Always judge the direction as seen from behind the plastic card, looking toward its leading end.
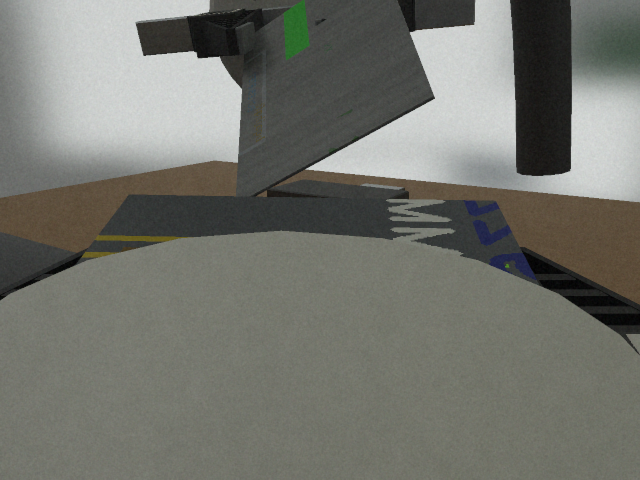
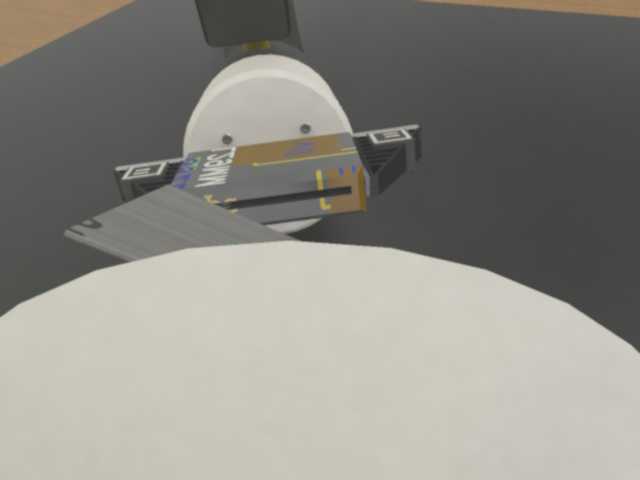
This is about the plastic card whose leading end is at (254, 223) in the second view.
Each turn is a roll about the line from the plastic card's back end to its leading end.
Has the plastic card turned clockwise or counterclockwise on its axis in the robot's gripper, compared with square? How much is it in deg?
clockwise, 25°
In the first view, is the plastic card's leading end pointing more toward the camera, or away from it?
toward
